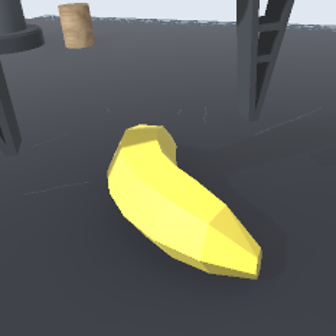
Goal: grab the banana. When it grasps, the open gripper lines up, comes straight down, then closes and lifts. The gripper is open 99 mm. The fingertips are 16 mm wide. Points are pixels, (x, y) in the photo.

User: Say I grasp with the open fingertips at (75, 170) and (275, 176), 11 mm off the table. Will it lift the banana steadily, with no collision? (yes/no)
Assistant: yes
